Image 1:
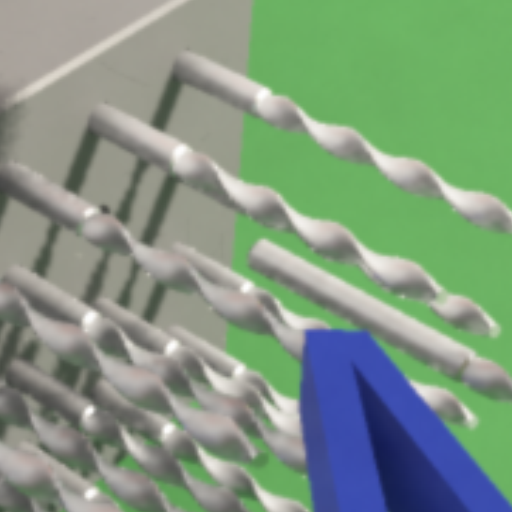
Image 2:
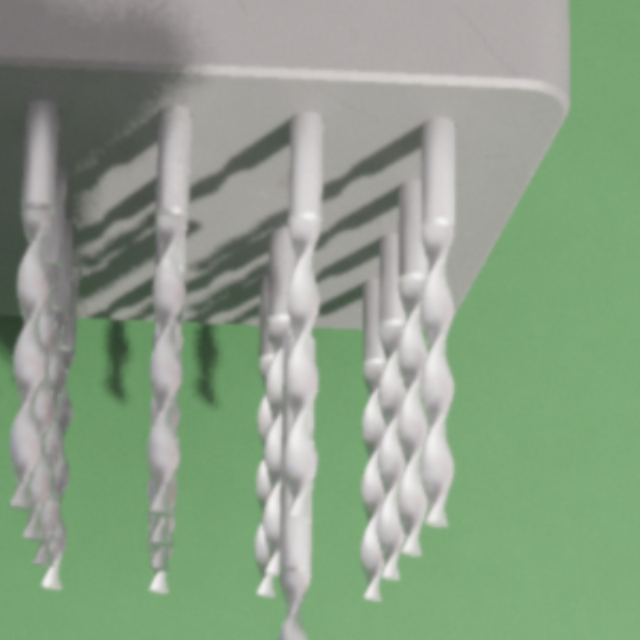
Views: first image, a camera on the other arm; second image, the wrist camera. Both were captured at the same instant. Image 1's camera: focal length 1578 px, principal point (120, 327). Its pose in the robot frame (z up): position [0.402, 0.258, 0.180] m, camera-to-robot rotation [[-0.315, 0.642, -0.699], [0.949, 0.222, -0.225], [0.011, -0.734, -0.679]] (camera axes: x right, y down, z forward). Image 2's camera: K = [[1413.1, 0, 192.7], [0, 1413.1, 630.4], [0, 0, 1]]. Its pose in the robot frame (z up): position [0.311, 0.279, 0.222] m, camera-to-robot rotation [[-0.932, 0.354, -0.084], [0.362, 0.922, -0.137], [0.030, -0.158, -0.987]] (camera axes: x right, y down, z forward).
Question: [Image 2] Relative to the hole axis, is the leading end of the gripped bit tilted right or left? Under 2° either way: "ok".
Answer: ok
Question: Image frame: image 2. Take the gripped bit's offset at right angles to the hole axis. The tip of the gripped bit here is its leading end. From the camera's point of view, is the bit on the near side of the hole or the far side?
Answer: The near side.
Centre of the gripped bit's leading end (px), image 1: (254, 252)
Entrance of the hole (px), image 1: (98, 219)
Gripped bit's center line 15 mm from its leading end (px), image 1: (372, 316)
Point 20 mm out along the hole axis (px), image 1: (234, 296)
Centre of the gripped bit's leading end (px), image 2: (298, 337)
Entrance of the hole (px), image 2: (293, 182)
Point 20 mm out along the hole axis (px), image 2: (290, 344)
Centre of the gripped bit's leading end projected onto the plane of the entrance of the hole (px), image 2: (302, 153)
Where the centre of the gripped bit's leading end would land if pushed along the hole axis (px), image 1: (100, 168)
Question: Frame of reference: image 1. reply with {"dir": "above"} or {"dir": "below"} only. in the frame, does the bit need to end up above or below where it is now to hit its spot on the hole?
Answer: {"dir": "below"}
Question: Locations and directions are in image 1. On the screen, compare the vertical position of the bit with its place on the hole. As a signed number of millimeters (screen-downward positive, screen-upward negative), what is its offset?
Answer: -5.2 mm
